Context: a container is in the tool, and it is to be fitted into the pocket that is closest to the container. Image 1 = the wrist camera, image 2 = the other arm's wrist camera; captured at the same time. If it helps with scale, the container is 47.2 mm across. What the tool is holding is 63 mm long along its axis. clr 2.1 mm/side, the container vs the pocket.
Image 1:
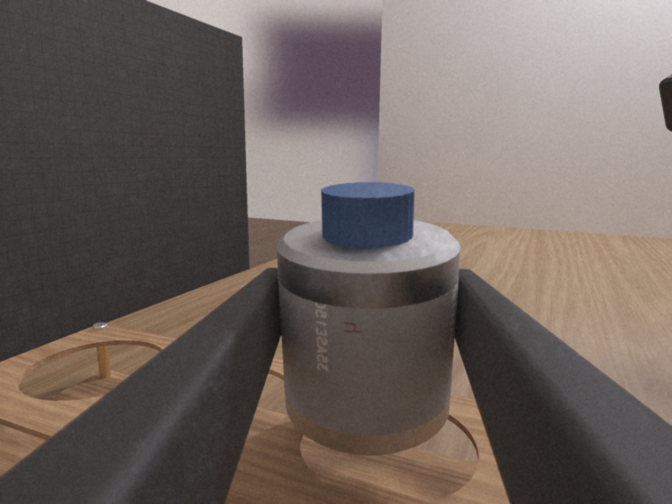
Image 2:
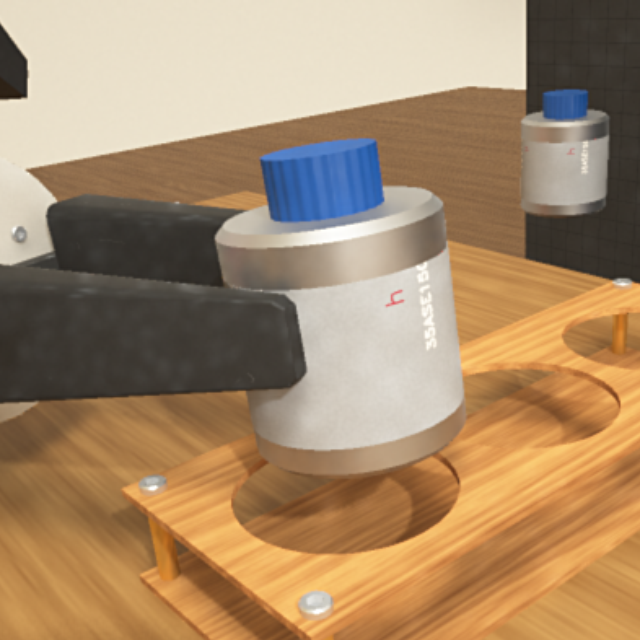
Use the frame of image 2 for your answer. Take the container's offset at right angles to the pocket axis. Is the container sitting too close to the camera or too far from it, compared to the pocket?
Too far
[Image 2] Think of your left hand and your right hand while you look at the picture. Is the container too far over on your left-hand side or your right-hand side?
It's too far over on the right-hand side.
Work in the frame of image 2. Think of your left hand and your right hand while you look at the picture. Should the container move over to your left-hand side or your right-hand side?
It should move over to the left-hand side.
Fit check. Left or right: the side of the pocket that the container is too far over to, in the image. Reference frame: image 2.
Right
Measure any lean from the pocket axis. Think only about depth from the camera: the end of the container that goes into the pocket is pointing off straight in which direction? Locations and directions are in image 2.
Toward the camera
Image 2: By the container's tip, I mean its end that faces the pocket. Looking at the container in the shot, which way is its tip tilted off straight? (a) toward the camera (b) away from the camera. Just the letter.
a
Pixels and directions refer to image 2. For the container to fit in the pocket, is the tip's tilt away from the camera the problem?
No
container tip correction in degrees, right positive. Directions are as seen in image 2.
-4
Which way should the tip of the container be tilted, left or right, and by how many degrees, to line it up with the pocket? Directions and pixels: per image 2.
Left, 4 degrees
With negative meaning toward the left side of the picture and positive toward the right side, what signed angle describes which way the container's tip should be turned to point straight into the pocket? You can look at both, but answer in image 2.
-4°
